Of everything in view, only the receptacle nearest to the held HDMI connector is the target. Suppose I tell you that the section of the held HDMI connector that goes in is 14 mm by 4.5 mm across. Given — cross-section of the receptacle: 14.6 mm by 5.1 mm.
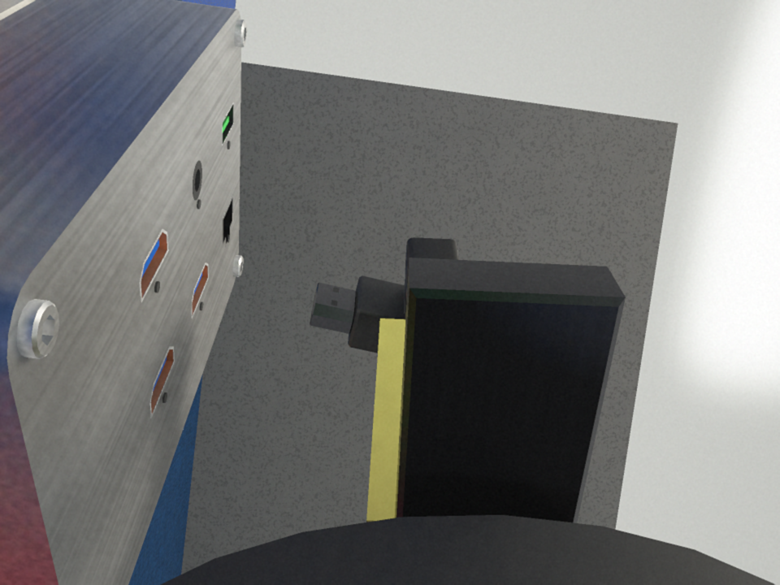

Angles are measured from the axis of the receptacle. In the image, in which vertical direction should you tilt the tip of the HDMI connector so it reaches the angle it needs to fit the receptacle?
Down

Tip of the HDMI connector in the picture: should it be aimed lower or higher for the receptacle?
lower

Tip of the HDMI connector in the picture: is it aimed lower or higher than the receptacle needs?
higher

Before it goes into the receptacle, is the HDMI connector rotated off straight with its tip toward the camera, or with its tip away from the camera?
It's rotated with its tip toward the camera.
